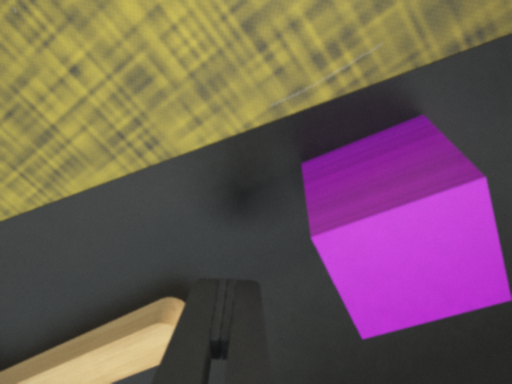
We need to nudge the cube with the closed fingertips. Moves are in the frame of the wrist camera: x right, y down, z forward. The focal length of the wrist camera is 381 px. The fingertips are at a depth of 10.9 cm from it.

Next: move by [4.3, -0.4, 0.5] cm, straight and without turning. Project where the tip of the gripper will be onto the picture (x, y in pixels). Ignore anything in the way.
[372, 270]

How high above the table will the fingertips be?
1.3 cm

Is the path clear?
No
